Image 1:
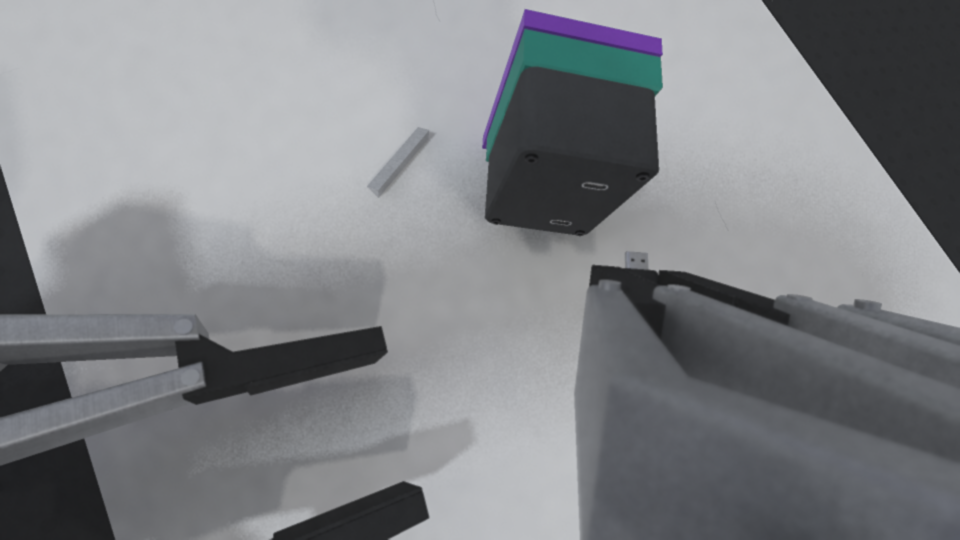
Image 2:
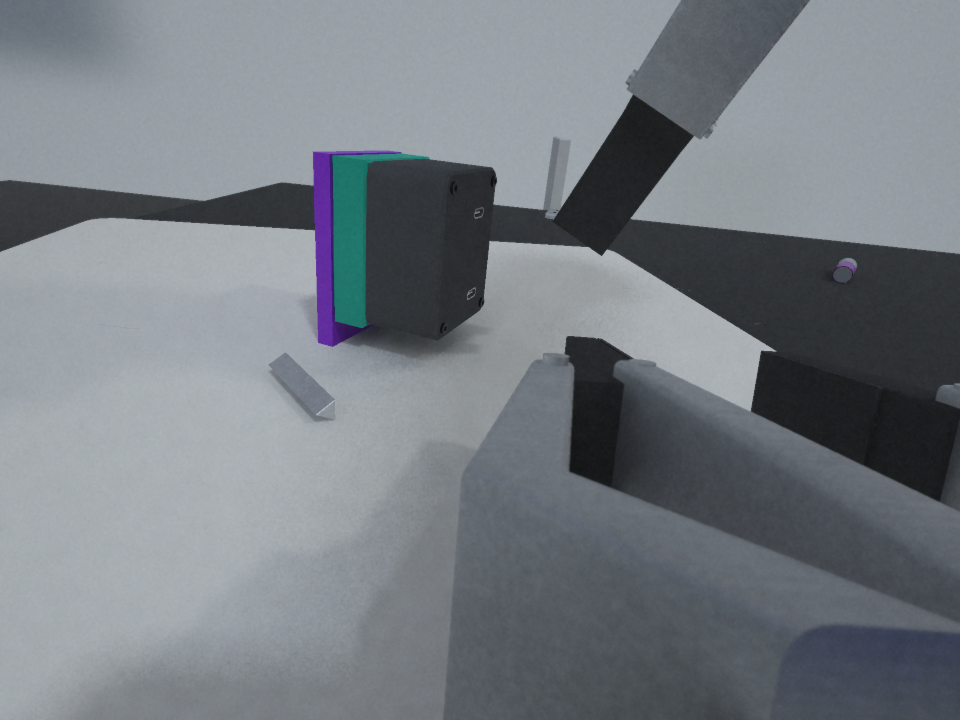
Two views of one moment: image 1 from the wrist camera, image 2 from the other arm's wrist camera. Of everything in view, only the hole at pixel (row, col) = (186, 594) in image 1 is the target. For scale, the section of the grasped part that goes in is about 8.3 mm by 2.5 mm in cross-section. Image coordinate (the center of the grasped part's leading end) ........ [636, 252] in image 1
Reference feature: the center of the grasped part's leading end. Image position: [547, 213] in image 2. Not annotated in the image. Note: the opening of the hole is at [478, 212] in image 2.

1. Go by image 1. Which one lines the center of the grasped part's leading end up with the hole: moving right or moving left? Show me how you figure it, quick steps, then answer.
Tip at [636, 252], hole at [594, 186]
Gap along the axis ≈ 25.5 mm
Pushed straight in, it lands at [633, 189]
Its miss has a component of 38.7 px right
Scale that way ≈ 2.8 px/mm
Offset = 38.7 / 2.8 = 13.8 mm
Answer: Left
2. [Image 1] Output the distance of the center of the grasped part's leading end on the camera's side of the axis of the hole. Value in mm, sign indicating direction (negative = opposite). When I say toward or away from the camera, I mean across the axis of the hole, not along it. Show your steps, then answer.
Image 1: tip at [636, 252], hole at [594, 186]
Image 2: tip at [547, 213], hole at [478, 212]
Let g be the gap along the axis, d the offset away from image 1's camera, and s the offset to the right in image 1
s ≈ 13.8 mm
In image 1 it looks 24.5 mm out along the axis: 0.88 g + 0.48 d - 0.02 s = 24.5
In image 2 it looks -4.3 mm across the axis (down is positive): 0.79 d - 0.61 s = -4.3
Solving: g = 25.3 mm, d = 5.2 mm
Answer: -5.2
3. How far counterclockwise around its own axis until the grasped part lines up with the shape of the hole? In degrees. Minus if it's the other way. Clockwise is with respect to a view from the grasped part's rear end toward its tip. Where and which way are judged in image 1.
-8
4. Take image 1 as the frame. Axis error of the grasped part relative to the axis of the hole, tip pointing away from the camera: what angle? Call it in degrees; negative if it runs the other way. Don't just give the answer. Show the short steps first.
Tip at [636, 252]
10 mm back along its center line: [637, 279]
If it were straight, that would be at [637, 279]
The difference has a component of 0.0 px toward the camera
At about 0.82 px/mm, that's 0.0 / 0.82 = 0.0 mm
Its rear end leans asin(0.0 / 10) = 0° that way
Answer: 0
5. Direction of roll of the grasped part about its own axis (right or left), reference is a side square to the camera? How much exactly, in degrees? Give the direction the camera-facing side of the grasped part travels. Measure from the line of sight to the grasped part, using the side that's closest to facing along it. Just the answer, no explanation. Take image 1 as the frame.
Right, 22°
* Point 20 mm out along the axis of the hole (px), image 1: [595, 235]
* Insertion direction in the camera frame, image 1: [0.07, -0.96, 0.28]
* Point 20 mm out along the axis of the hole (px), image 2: [524, 220]
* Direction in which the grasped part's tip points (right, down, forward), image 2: [-0.92, -0.23, 0.32]
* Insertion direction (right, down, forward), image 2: [-0.92, -0.23, 0.32]
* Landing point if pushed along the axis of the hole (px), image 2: [491, 204]
